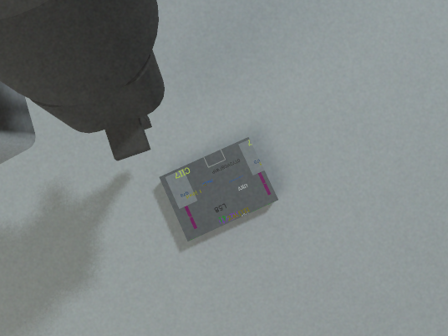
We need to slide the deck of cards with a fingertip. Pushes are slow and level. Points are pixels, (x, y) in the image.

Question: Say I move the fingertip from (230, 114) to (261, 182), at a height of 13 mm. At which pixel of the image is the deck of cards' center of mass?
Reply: (218, 189)

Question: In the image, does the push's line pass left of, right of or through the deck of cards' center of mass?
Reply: Right of it

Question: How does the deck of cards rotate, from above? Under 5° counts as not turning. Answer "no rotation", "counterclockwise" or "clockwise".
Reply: clockwise
